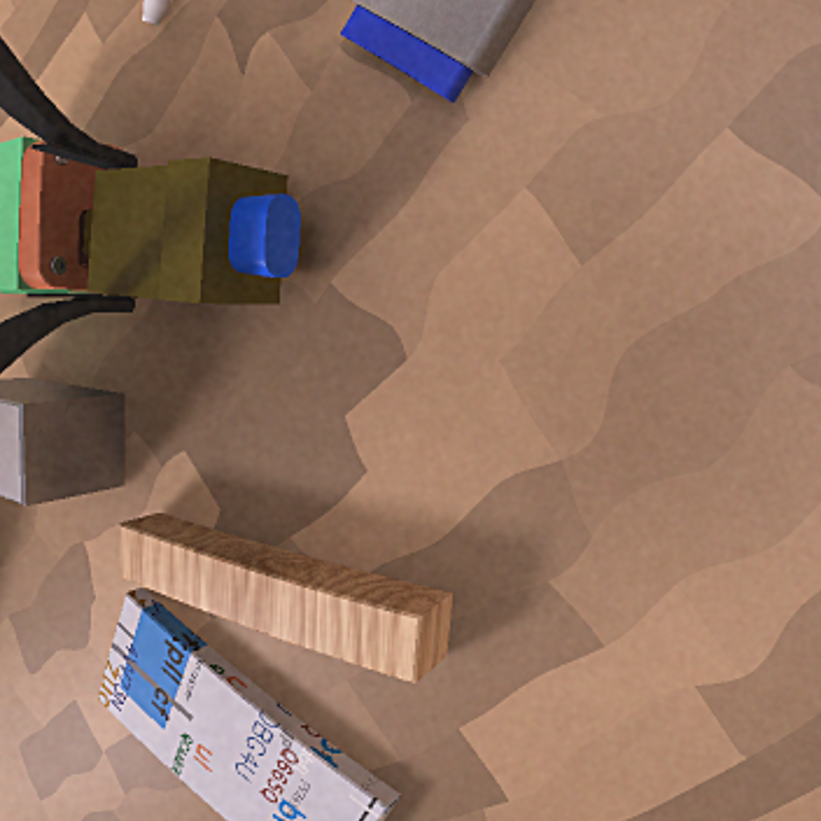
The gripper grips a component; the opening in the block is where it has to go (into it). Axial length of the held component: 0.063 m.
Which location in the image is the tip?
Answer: (88, 232)

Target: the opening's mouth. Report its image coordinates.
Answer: (86, 239)

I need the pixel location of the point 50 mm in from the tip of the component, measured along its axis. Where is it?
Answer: (235, 234)

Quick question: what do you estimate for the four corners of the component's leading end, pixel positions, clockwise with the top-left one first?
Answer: (85, 210), (93, 210), (90, 255), (82, 254)

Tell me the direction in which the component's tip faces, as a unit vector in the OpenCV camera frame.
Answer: [-0.82, -0.08, 0.56]

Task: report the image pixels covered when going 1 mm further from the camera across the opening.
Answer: 3.0

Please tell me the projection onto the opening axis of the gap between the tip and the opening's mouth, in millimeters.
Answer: 1.0 mm

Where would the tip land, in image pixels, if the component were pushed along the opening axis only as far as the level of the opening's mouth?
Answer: (85, 232)

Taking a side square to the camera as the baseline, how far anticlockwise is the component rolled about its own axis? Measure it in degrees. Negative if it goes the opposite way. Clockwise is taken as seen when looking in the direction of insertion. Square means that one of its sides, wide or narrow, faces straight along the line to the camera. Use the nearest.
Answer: -4

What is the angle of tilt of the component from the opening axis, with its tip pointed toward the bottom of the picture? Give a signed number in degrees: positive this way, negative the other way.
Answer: -4

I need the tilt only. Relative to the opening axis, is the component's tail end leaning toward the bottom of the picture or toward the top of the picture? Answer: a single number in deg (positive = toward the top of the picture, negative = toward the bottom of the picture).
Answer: -4

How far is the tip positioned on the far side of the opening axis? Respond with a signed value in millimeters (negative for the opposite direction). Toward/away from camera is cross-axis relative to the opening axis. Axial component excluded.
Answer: 0.0
